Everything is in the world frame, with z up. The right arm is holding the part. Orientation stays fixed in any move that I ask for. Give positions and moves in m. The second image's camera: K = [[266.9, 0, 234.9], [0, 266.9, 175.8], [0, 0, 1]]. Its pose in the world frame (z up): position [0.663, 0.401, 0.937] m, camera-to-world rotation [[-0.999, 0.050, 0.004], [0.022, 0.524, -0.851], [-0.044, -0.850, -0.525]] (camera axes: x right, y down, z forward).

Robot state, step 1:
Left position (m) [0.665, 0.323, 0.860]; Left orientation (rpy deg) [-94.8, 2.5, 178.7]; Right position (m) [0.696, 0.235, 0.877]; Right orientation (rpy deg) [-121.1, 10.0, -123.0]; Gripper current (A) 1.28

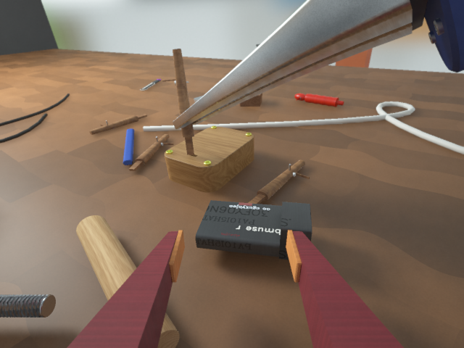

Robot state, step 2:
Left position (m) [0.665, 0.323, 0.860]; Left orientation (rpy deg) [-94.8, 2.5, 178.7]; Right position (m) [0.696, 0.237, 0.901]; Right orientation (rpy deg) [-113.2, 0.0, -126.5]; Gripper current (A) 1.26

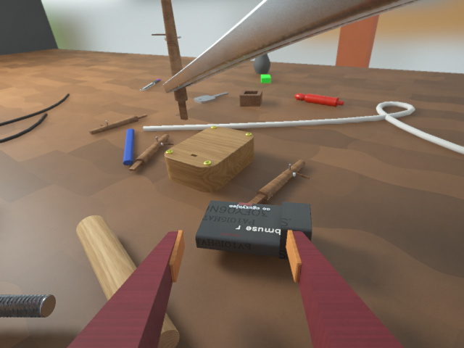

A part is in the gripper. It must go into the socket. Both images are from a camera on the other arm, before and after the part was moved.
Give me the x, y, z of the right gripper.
[0.696, 0.237, 0.901]
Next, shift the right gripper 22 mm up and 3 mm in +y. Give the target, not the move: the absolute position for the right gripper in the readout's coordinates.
[0.696, 0.240, 0.923]
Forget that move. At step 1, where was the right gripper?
[0.696, 0.235, 0.877]
